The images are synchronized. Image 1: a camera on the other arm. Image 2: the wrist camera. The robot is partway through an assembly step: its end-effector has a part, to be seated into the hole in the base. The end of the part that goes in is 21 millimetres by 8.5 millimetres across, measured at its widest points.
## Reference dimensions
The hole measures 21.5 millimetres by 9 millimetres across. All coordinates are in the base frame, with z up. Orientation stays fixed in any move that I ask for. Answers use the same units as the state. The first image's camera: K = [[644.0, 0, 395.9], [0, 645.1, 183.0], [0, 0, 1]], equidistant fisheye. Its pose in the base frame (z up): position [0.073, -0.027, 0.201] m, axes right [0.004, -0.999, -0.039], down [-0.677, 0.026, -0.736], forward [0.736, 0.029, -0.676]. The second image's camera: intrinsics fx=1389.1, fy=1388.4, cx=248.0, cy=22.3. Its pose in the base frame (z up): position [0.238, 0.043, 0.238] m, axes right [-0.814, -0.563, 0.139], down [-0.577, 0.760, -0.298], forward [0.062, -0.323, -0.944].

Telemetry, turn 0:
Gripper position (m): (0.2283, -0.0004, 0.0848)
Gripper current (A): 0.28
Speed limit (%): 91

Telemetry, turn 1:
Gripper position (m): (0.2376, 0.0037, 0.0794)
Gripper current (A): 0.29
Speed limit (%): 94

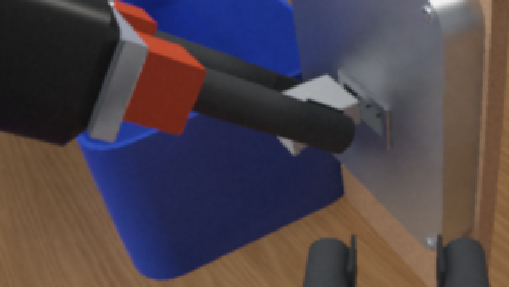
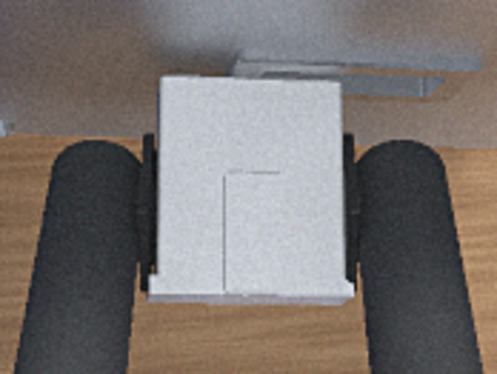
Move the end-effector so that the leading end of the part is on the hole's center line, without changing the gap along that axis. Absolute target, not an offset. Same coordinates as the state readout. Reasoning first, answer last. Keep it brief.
Now at (0.2376, 0.0037, 0.0794)
Move by (-0.0095, -0.0066, 0.0022)
x: 0.2376 - 0.0095 = 0.2281
y: 0.0037 - 0.0066 = -0.0029
z: 0.0794 + 0.0022 = 0.0816
Final answer: (0.2281, -0.0029, 0.0816)
